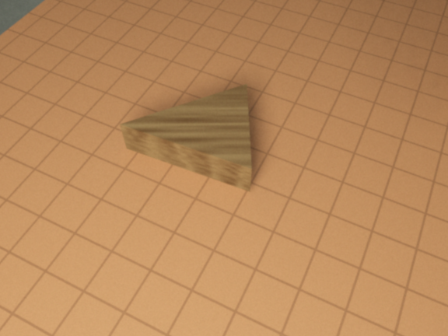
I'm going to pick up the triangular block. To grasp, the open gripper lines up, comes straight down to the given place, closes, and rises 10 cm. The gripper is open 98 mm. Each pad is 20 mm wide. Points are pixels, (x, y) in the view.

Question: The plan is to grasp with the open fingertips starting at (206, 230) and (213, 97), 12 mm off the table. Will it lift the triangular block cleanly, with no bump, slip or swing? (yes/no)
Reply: yes
